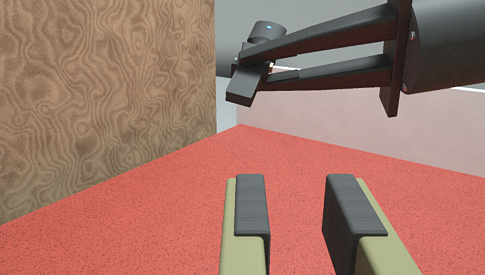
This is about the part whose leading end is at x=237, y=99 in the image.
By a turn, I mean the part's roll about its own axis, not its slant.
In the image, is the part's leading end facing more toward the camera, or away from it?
toward
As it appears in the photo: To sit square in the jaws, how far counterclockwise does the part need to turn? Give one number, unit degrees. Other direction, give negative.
15
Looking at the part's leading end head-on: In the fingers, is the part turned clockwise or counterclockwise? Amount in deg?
15 degrees clockwise
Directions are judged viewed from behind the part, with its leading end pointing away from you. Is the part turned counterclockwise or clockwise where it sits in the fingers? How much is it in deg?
15 degrees counterclockwise
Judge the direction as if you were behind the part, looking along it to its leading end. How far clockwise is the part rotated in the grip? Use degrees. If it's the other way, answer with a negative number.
-15
